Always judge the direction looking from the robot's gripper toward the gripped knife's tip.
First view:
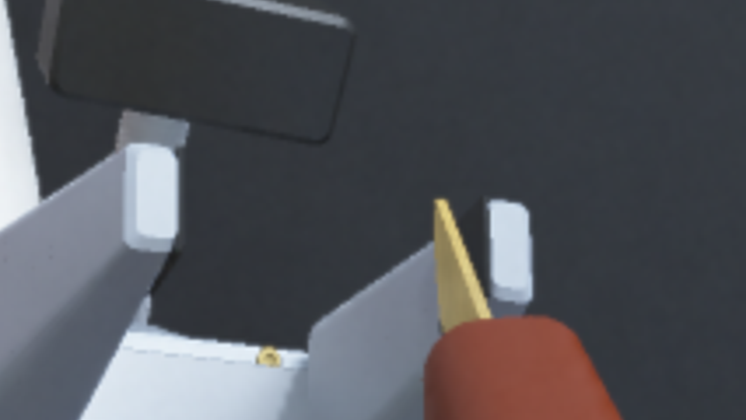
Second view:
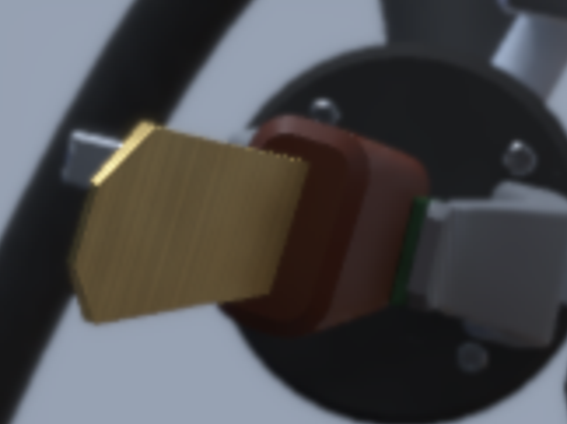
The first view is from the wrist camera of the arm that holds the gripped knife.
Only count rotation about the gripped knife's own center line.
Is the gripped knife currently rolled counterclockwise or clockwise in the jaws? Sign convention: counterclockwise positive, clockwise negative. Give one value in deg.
4
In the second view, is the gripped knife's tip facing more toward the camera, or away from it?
toward
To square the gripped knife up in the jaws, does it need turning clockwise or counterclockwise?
clockwise
